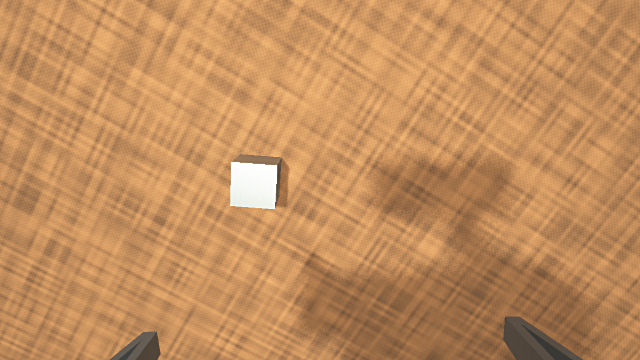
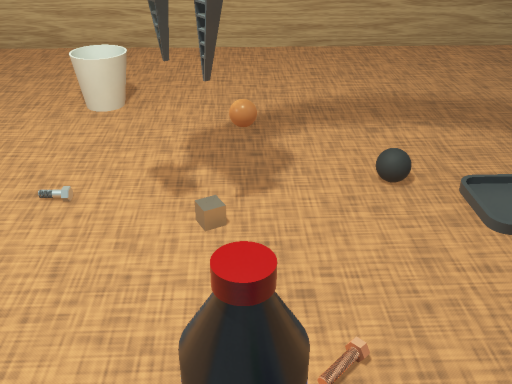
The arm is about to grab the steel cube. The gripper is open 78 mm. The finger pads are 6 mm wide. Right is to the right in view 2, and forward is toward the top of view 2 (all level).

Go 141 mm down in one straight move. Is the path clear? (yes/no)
no
